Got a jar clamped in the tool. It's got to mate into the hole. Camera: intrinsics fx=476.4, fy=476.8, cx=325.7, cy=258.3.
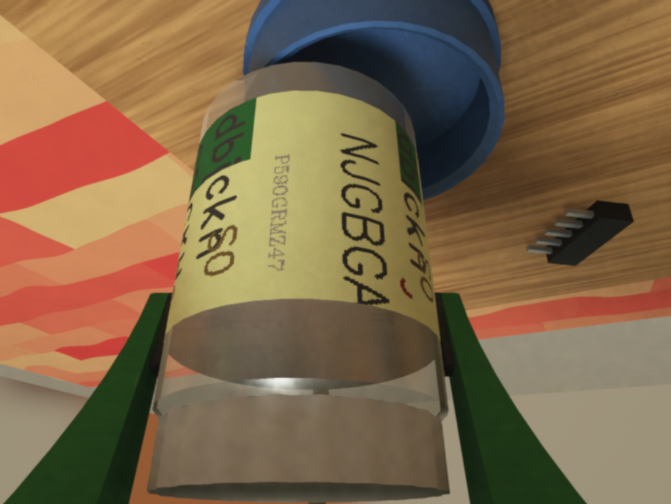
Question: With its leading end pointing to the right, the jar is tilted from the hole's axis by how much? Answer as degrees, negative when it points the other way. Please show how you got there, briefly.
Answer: Leading end at [308, 145]
50 mm back along its center line: [304, 311]
If it were straight, that would be at [298, 313]
The difference has a component of 6.9 px to the right
At about 4.38 px/mm, that's 6.9 / 4.38 = 1.6 mm
Its tail end leans asin(1.6 / 50) = 2° that way, so its leading end points to the left
Answer: -2

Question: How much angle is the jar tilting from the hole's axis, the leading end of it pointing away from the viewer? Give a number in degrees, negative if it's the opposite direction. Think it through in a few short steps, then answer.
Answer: If it were straight, the jar would be seen about 48° from end-on
It's seen about 47° from end-on
Its tail end leans 48 - 47 = 1° toward the viewer, so its leading end points away from the viewer
Answer: 1

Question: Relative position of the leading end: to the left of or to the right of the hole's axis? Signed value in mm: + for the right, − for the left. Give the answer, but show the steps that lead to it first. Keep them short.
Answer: Leading end at [308, 145], hole at [370, 137]
Gap along the axis ≈ 3.4 mm
Pushed straight in, it lands at [309, 136]
Its miss has a component of 60.7 px to the left
Scale that way ≈ 3.55 px/mm
Offset = 60.7 / 3.55 = 17.1 mm
Answer: -17.1

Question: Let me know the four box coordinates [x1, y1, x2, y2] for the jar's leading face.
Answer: [210, 63, 406, 203]

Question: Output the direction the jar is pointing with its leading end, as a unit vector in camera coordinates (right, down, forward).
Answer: [0.00, -0.87, 0.50]
